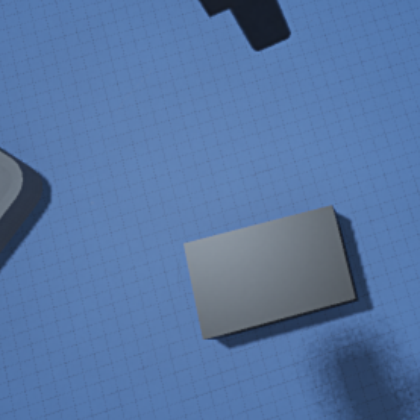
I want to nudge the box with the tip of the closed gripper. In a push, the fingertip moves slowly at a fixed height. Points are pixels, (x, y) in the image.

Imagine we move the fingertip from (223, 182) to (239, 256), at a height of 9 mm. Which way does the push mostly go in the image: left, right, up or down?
down

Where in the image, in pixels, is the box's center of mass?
(273, 272)

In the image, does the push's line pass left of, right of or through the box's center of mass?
Left of it

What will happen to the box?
It slides, and turns counterclockwise by about 15° (seen from above).
